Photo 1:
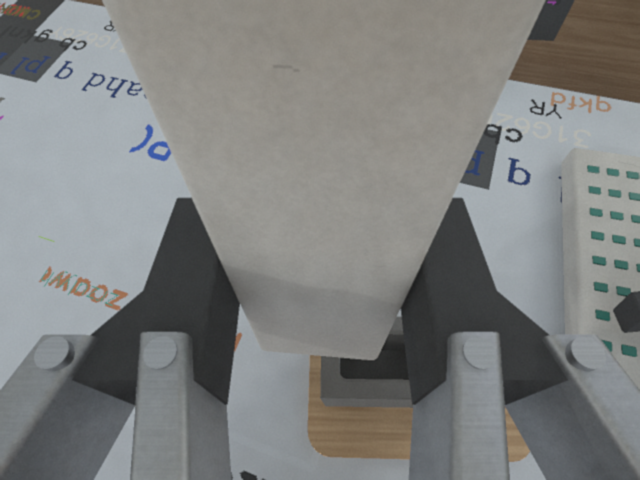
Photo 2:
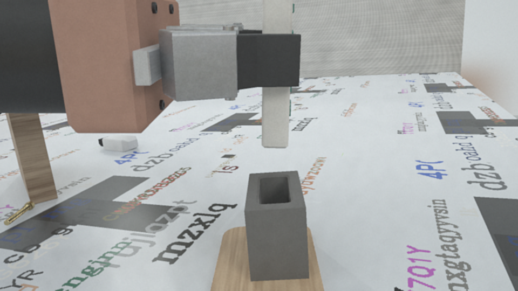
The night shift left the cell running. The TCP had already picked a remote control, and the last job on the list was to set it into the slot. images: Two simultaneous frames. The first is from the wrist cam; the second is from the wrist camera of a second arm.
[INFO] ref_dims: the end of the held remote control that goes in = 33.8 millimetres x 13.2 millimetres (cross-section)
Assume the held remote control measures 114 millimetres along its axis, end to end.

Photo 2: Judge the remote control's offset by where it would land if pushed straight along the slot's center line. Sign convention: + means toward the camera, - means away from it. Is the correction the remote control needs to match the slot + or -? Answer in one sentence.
The correction is +.

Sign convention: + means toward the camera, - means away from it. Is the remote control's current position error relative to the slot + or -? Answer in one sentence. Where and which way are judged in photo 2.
The error is -.

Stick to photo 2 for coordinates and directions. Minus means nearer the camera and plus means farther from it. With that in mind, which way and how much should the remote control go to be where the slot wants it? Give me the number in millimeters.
-22.8 mm

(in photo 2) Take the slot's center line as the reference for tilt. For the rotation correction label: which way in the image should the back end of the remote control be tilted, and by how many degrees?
Left, 4.6°

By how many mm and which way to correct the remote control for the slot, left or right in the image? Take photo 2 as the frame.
2.6 mm left

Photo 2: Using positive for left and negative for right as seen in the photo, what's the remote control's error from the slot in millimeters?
-2.6 mm

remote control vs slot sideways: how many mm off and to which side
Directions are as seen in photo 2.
2.6 mm, right

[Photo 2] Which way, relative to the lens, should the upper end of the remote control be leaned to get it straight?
Away from the lens

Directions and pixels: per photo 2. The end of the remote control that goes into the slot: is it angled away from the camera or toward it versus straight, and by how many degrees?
Away from the camera, 3.4°

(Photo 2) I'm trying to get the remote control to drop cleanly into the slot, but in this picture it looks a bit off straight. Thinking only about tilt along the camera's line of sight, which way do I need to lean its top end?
Away from the camera
